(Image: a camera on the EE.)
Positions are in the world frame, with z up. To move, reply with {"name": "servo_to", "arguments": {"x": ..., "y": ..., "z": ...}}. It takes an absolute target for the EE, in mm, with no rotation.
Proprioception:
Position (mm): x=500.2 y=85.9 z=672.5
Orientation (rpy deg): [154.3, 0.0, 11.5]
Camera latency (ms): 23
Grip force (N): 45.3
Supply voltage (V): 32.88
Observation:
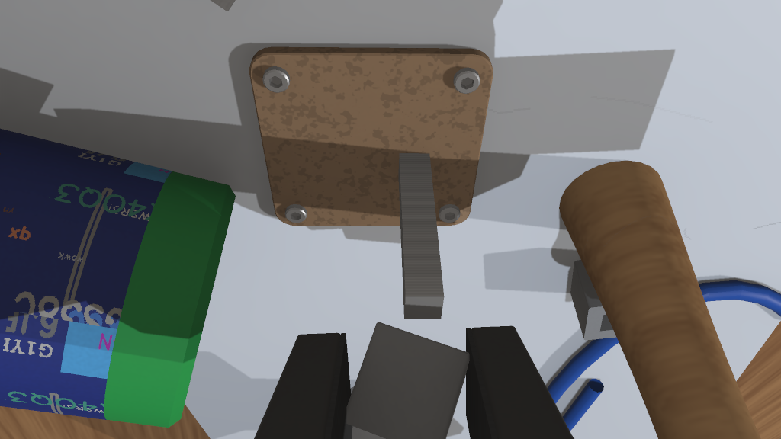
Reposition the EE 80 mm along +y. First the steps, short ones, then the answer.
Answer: Now at x=500.2 y=85.9 z=672.5
Move by x=0.0 y=80.0 z=0.0
x: 500.2 + 0.0 = 500.2
y: 85.9 + 80.0 = 165.9
z: 672.5 + 0.0 = 672.5
Final answer: {"name": "servo_to", "arguments": {"x": 500.2, "y": 165.9, "z": 672.5}}
